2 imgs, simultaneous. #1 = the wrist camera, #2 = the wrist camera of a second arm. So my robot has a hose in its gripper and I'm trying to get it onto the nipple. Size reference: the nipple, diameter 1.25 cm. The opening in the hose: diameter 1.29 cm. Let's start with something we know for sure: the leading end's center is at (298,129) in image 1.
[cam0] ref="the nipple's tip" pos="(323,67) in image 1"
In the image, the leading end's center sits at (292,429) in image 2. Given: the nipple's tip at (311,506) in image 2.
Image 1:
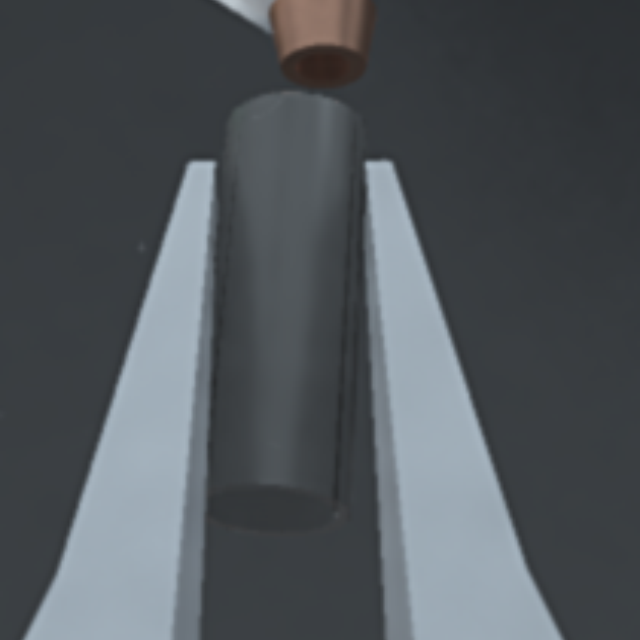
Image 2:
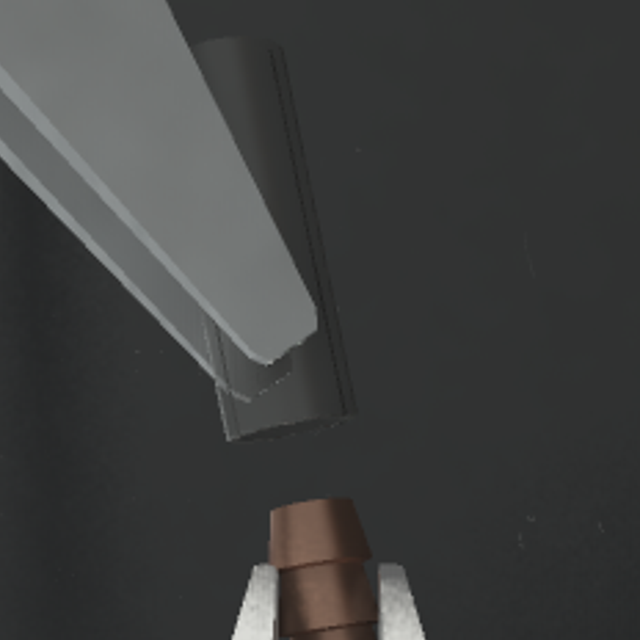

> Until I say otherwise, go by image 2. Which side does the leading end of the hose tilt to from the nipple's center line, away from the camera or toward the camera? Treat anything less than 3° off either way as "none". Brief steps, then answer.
Leading end at (292,429)
30 mm back along its center line: (241,176)
If it were straight, that would be at (254,180)
The difference has a component of 7.8 px toward the camera
At about 3.18 px/mm, that's 7.8 / 3.18 = 2.5 mm
Its rear end leans asin(2.5 / 30) = 5° that way, so its leading end points away from the camera
Final answer: away

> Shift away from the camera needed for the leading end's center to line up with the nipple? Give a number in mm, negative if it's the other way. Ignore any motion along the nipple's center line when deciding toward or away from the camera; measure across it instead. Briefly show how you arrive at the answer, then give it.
Image 2: leading end at (292,429), nipple at (311,506)
Image 1: leading end at (298,129), nipple at (323,67)
Let g be the gap along the axis, d the offset away from image 2's camera, and s the offset to the right in image 2
s ≈ -0.8 mm
In image 2 it looks 9.2 mm out along the axis: 0.99 g - 0.13 d = 9.2
In image 1 it looks -2.9 mm across the axis (right is positive): 0.98 d - 0.21 s = -2.9
Solving: g = 8.9 mm, d = -3.1 mm
Final answer: 3.1

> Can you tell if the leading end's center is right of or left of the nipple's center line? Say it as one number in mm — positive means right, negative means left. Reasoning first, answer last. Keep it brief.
Leading end at (292,429), nipple at (311,506)
Gap along the axis ≈ 8.8 mm
Pushed straight on, it lands at (304,503)
Its miss has a component of 7.0 px left
Scale that way ≈ 8.55 px/mm
Offset = 7.0 / 8.55 = 0.8 mm
Final answer: -0.8
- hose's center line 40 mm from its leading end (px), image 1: (271,480)
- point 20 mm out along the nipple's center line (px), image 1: (326,227)
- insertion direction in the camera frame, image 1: [0.00, -0.89, 0.45]
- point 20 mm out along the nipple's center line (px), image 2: (286,341)
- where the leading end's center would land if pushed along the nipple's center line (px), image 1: (297,61)
